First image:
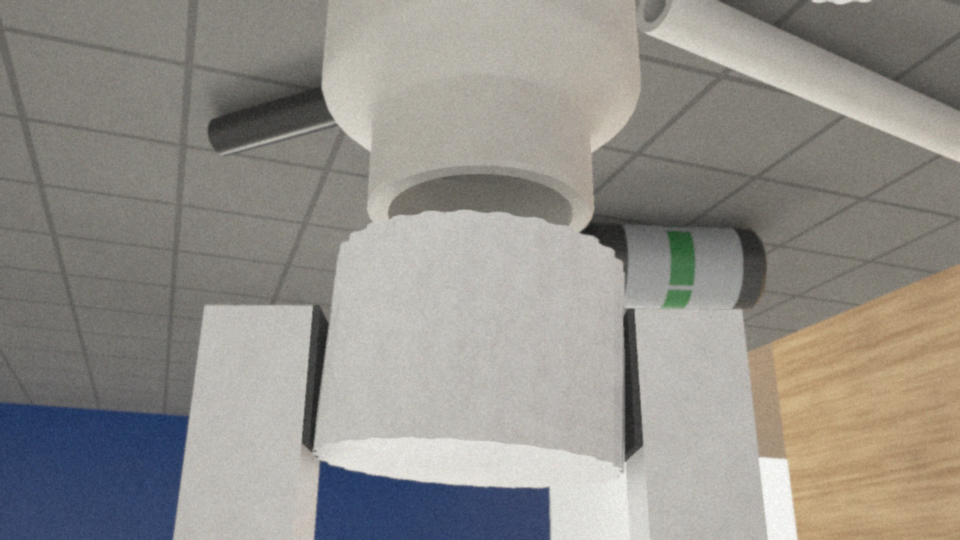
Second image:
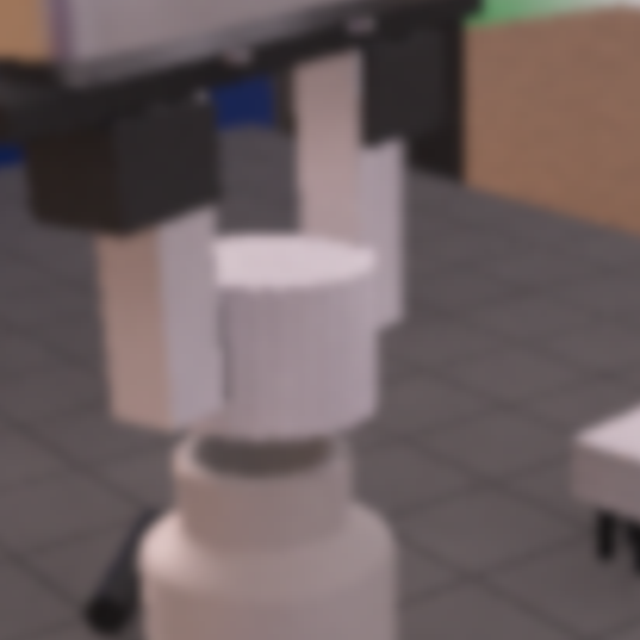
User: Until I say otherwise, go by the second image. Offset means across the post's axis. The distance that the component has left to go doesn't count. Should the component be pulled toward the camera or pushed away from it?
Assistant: pushed
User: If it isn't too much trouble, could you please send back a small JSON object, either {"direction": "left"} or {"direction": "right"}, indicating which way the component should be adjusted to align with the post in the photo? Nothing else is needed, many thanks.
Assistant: {"direction": "left"}
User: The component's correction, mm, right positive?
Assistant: -2 mm
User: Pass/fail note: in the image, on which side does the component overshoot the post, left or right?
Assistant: Right
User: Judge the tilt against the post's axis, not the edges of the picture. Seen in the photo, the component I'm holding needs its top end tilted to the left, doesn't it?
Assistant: Yes
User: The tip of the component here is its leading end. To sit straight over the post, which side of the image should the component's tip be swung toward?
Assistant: Right
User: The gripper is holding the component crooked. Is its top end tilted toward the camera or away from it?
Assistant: away
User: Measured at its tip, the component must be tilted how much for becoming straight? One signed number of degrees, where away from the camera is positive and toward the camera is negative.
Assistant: +3°
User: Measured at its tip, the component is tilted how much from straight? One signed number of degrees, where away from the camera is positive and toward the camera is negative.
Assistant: -3°
